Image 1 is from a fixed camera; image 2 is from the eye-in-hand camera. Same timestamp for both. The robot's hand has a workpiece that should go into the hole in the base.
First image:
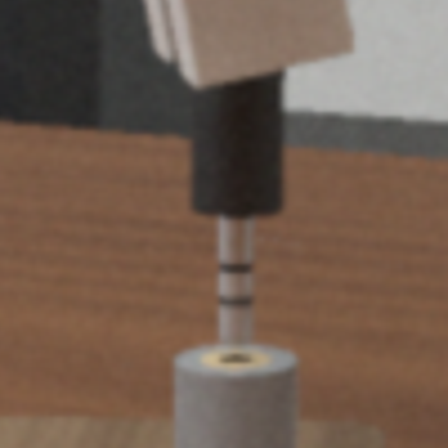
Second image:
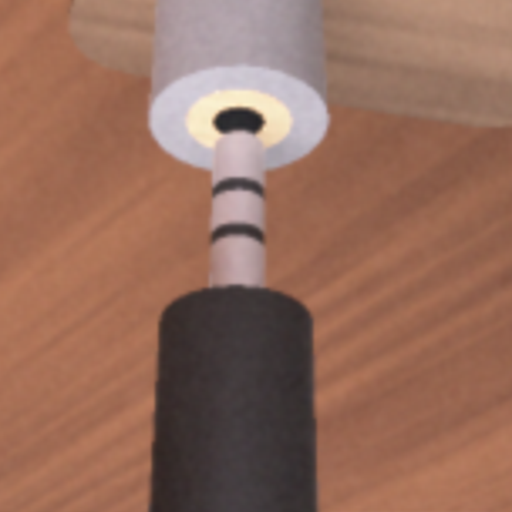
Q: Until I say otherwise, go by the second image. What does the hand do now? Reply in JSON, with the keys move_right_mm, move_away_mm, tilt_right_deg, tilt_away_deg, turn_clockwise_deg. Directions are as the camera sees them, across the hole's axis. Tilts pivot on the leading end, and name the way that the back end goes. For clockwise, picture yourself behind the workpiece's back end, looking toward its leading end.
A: {"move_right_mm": 0.0, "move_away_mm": 0.0, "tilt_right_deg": 1, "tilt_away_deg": 0, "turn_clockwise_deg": 0}
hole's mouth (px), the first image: [236, 359]
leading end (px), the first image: [236, 343]
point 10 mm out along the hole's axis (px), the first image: [236, 263]
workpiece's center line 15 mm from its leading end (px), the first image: [237, 199]
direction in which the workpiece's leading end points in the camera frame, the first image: [-0.01, 0.99, 0.12]
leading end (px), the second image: [238, 140]
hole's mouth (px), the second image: [238, 121]
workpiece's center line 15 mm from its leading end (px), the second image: [236, 338]
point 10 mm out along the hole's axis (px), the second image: [238, 245]
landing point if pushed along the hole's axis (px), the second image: [239, 121]
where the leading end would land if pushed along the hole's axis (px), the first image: [236, 359]
